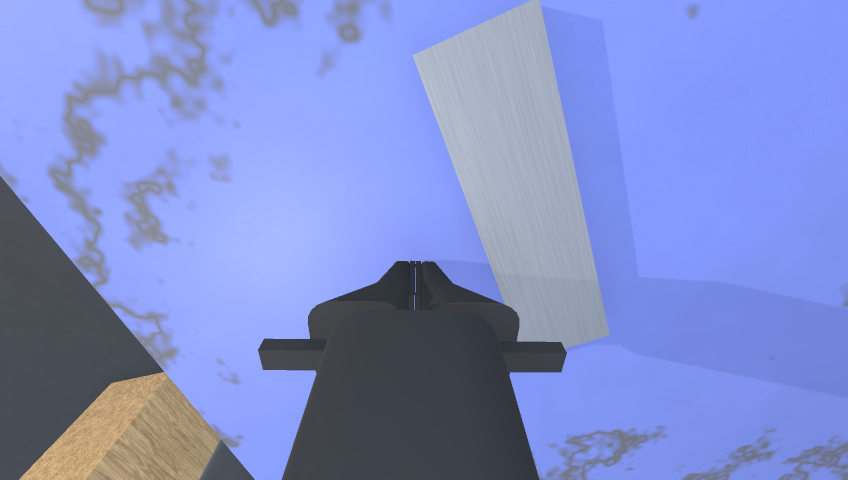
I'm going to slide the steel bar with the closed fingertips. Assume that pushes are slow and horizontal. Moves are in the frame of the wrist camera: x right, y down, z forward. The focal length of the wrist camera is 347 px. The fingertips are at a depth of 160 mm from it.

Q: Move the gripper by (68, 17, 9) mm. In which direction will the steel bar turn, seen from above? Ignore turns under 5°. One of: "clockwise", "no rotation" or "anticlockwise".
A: anticlockwise

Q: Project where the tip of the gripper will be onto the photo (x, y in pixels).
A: (554, 303)

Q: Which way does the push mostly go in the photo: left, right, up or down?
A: right

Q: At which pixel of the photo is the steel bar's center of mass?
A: (526, 217)
